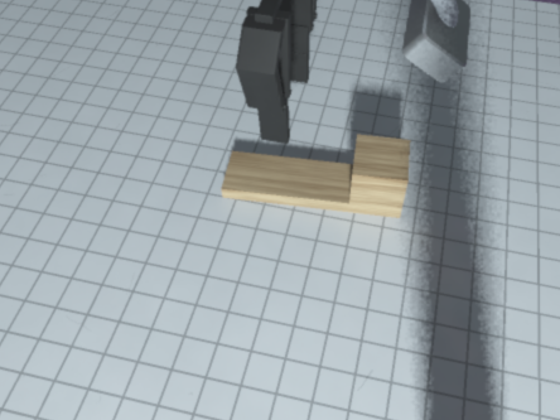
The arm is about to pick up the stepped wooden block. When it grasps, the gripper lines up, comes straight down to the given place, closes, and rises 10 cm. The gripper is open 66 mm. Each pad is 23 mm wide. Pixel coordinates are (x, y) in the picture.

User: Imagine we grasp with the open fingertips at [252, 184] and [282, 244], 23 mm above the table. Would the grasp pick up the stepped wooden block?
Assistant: No.
